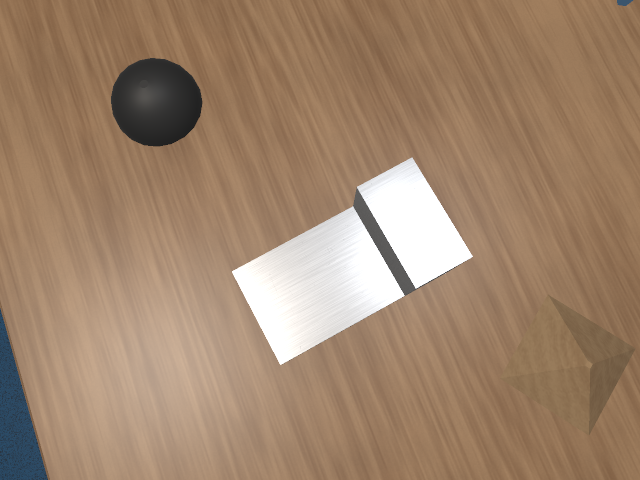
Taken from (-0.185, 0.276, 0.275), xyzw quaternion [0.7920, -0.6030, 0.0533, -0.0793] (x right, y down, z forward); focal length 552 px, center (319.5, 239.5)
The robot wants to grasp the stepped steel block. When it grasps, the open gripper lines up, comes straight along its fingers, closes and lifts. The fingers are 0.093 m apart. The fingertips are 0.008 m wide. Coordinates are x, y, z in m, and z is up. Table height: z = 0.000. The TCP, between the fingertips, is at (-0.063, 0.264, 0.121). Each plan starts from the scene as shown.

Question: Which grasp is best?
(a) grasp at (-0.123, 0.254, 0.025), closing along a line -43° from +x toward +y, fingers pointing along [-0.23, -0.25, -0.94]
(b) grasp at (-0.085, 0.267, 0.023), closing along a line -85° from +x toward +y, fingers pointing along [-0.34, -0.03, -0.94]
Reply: (a)

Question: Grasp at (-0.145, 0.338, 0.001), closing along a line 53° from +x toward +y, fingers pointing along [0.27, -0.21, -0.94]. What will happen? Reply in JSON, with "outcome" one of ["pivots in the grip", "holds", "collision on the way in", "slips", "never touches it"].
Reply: {"outcome": "collision on the way in"}

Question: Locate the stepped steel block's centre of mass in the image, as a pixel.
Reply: (370, 254)
